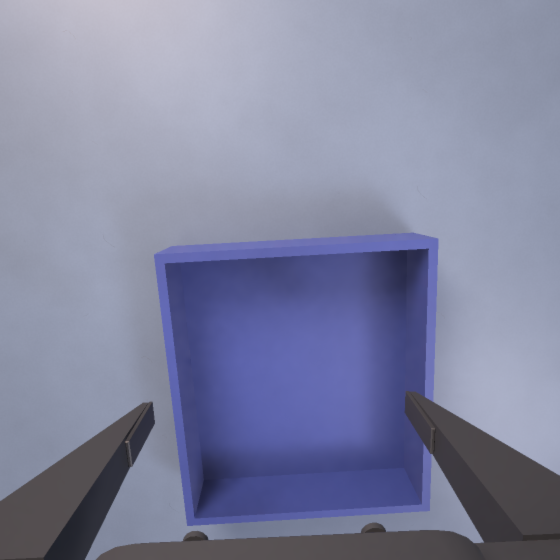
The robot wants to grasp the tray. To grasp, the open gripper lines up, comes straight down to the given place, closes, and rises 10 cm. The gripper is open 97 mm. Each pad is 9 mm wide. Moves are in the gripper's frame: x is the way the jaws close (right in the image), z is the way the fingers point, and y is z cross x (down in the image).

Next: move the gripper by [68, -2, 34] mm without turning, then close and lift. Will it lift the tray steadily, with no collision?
Yes

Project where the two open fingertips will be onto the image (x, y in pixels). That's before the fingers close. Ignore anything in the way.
[318, 362] and [522, 354]

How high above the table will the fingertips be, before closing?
19 mm

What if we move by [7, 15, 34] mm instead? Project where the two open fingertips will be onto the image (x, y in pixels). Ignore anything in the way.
[192, 401] and [393, 392]

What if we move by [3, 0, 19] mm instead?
[175, 387] and [397, 378]

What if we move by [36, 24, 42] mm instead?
[254, 407] and [444, 399]
